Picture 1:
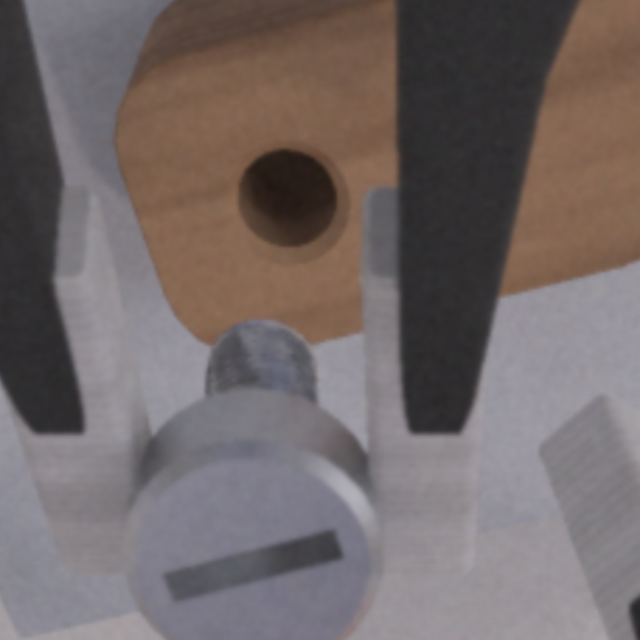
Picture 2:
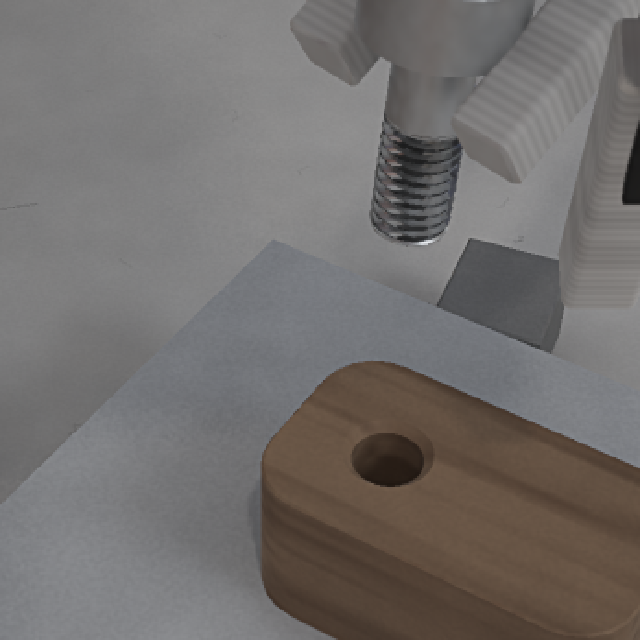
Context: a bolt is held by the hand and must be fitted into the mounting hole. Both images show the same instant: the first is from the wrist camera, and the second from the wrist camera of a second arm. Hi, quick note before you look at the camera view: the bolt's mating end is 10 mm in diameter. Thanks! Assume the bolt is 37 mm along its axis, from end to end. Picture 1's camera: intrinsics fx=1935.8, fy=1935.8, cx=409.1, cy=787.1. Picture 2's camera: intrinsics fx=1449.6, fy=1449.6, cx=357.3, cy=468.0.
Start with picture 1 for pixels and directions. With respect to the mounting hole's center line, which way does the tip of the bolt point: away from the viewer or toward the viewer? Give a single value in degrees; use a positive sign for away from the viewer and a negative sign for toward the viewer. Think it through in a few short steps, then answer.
If it were straight, the bolt would be seen about 25° from end-on
It's seen about 22° from end-on
Its tail end leans 25 - 22 = 3° toward the viewer, so its tip points away from the viewer
=> 3
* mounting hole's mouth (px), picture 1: [286, 203]
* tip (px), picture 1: [262, 370]
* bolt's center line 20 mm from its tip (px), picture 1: [257, 467]
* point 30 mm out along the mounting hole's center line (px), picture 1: [270, 319]
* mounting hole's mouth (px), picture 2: [388, 452]
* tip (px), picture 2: [408, 223]
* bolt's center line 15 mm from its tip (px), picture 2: [425, 120]
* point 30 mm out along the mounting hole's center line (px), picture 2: [402, 293]
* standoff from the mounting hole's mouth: 41.2 mm
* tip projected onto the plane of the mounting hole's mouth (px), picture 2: [388, 452]
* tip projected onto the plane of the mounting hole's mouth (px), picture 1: [286, 203]
